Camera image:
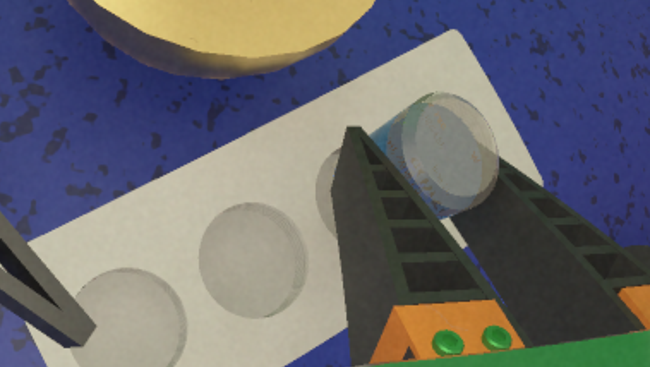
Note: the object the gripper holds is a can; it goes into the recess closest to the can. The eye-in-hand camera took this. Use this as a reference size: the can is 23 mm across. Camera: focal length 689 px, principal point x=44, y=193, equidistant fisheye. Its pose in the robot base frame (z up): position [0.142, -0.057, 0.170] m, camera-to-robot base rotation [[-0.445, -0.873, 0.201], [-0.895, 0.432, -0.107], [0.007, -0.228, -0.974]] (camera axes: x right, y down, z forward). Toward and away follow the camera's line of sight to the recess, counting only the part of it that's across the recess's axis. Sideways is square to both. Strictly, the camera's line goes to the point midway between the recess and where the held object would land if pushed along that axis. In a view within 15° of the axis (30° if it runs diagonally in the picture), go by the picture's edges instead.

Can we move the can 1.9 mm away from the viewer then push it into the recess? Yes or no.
Yes. It's already straight, so go ahead.
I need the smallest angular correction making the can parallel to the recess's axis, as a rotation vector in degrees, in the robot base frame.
[0, 0, 0]
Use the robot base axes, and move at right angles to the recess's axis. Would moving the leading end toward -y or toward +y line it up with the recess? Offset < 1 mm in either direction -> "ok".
-y
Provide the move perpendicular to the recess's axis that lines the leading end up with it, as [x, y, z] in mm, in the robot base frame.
[-0.1, -1.9, 0.0]
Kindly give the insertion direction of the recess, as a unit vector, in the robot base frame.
[0.00, 0.00, -1.00]
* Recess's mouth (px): x=364, y=196
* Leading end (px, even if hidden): x=366, y=195
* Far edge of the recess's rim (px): x=404, y=175
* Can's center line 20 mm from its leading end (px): x=406, y=174
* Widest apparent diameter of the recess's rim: 110 px
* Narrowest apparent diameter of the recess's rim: 93 px
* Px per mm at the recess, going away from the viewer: 3.5
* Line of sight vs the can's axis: 30 degrees
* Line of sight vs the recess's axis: 30 degrees
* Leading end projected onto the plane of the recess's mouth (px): x=358, y=199
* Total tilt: 0 degrees
